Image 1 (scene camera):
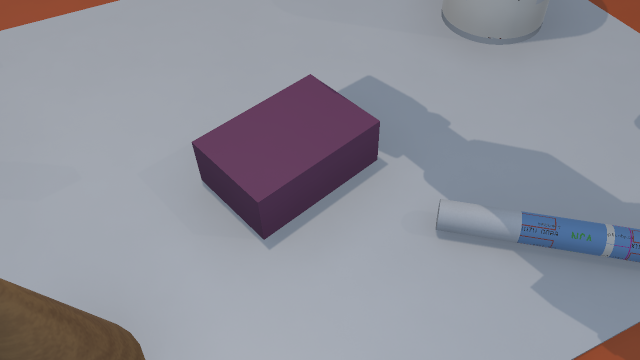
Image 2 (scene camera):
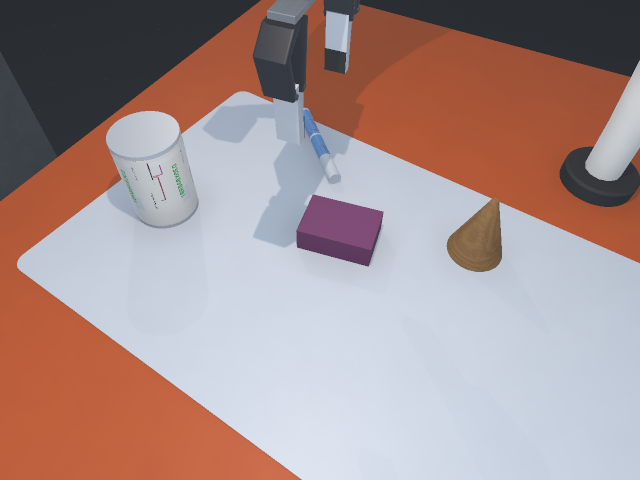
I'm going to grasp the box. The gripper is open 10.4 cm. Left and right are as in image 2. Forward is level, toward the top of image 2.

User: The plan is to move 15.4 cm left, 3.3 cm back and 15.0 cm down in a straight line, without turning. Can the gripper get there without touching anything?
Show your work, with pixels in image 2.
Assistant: Path of the gripper's tip: (315, 101) to (177, 228)
Height above the table: 16.2 cm to 1.2 cm
After 20.9 cm, a finger hits the can at (179, 128).
Answer: No
